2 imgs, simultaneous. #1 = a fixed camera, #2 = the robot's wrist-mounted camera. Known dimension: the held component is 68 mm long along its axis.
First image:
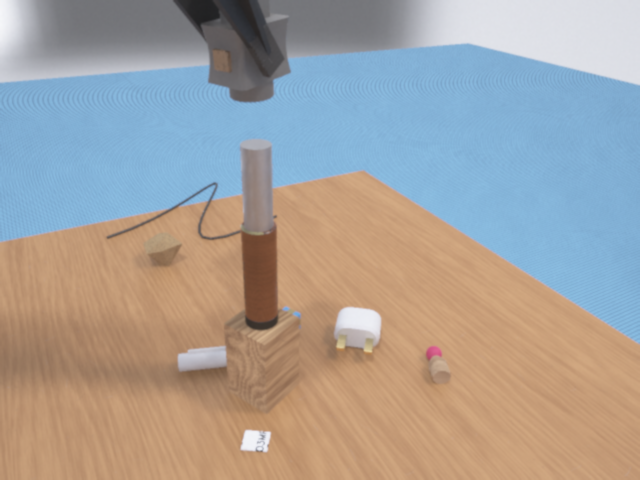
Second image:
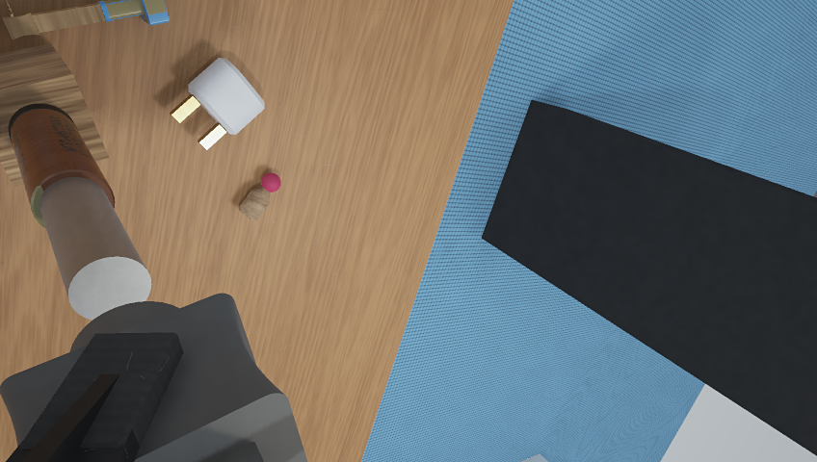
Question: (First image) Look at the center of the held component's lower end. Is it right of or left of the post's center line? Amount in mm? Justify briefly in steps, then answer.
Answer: Leading end at (252, 95), post at (255, 144)
Gap along the axis ≈ 28.1 mm
Pushed straight on, it lands at (253, 143)
Its miss has a component of 2.2 px left
Scale that way ≈ 1.73 px/mm
Offset = 2.2 / 1.73 = 1.3 mm
Final answer: left, 1.3 mm

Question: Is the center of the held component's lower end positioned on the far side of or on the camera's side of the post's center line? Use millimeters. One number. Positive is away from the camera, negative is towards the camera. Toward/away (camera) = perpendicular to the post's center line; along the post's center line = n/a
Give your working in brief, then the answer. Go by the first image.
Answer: The first image: leading end at (252, 95), post at (255, 144)
The second image: leading end at (137, 349), post at (111, 289)
Let g be the gap along the axis, d the offset away from the first image's camera, and s the offset to the right in the first image
s ≈ -1.2 mm
In the first image it looks 26.9 mm out along the axis: 0.94 g + 0.34 d = 26.9
In the second image it looks 13.8 mm out along the axis: 0.54 g - 0.59 d + 0.59 s = 13.8
Solving: g = 28.2 mm, d = 1.2 mm
Final answer: 1.2

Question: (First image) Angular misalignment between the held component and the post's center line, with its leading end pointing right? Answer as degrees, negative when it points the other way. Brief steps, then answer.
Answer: Leading end at (252, 95)
20 mm back along its center line: (249, 58)
If it were straight, that would be at (250, 58)
The difference has a component of 1.6 px left
At about 1.87 px/mm, that's 1.6 / 1.87 = 0.9 mm
Its back end leans asin(0.9 / 20) = 3° that way, so its leading end points right
Final answer: 3

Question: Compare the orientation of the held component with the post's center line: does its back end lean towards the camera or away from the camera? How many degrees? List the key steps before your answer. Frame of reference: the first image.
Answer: If it were straight, the held component would be seen about 75° from end-on
It's seen about 72° from end-on
Its back end leans 75 - 72 = 3° towards the camera, so its leading end points away from the camera
Final answer: towards, 3°
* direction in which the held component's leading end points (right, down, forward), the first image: [0.01, 0.84, 0.55]
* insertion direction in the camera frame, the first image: [-0.03, 0.87, 0.49]
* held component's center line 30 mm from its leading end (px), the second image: (168, 456)
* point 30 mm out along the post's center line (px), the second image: (142, 361)
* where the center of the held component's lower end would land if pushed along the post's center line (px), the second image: (109, 283)

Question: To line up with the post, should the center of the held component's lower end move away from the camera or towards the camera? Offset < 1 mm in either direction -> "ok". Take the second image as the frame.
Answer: away

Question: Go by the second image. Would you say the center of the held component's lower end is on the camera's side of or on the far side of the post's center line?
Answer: camera's side
